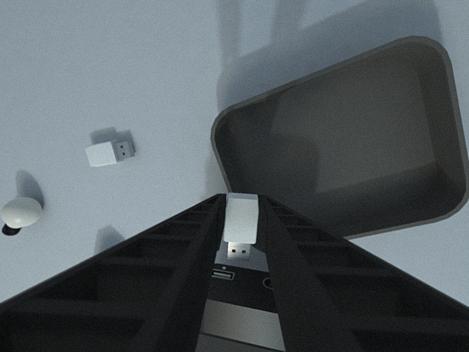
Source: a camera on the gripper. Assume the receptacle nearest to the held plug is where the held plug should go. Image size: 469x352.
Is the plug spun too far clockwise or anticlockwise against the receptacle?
anticlockwise
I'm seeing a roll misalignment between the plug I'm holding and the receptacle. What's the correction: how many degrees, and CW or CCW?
9° CW
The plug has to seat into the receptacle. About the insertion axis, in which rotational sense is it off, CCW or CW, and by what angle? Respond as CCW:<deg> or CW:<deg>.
CCW:9
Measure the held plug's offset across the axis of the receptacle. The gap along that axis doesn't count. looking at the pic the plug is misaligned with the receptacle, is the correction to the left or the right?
to the left
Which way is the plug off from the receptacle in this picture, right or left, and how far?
Right, 8.4 mm
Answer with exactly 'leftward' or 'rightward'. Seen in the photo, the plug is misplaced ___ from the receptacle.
rightward
